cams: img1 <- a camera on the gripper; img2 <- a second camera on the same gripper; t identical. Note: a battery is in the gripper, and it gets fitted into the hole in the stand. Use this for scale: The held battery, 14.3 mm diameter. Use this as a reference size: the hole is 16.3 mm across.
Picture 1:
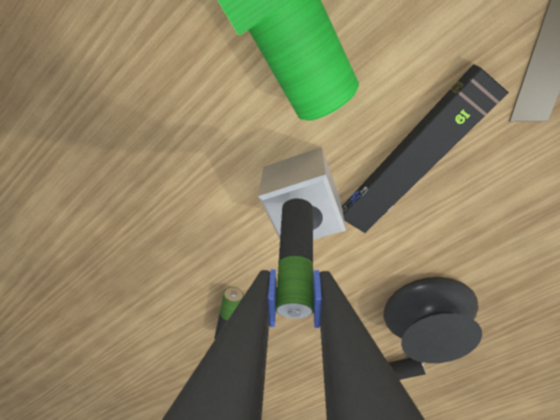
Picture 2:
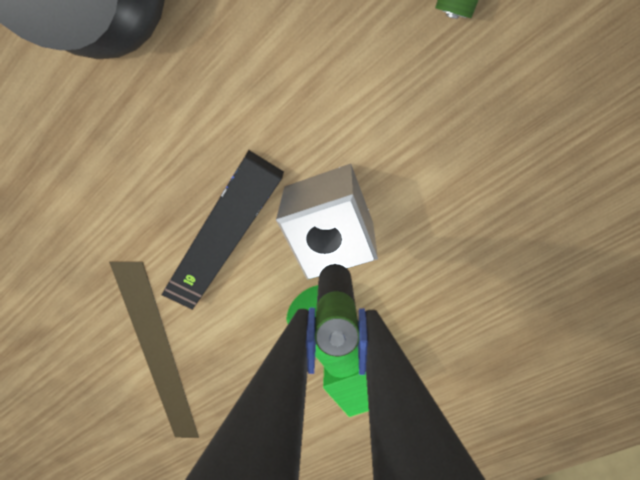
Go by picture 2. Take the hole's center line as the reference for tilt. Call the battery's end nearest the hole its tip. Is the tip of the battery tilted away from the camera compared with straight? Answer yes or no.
yes
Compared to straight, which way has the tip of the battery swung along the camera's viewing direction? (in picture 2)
Away from the camera
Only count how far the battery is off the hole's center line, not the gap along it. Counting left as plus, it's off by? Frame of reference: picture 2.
-5 mm
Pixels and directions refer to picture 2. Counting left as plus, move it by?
5 mm
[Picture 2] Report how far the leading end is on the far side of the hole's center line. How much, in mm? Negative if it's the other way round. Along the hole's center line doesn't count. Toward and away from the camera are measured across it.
13
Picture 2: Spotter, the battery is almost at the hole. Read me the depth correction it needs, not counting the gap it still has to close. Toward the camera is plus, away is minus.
+13 mm
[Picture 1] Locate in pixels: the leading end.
x=297, y=207
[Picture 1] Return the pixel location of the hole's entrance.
x=306, y=218
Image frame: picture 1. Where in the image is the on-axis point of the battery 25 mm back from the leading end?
x=296, y=254
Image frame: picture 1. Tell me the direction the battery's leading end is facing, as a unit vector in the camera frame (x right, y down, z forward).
[0.05, -0.77, 0.64]
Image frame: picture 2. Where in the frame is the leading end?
x=334, y=278
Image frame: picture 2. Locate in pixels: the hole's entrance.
x=324, y=239
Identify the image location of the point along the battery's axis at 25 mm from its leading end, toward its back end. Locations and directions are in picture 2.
x=335, y=303
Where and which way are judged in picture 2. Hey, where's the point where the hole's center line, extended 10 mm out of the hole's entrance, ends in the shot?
x=323, y=252
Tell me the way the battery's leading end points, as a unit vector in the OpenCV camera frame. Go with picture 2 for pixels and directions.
[0.01, -0.27, 0.96]
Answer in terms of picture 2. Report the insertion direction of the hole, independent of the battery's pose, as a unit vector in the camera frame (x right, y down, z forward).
[0.03, -0.54, 0.84]
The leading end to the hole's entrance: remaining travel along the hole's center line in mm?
11 mm
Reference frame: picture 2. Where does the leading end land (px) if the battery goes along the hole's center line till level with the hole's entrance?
x=335, y=263
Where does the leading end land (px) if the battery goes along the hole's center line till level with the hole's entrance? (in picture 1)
x=297, y=196
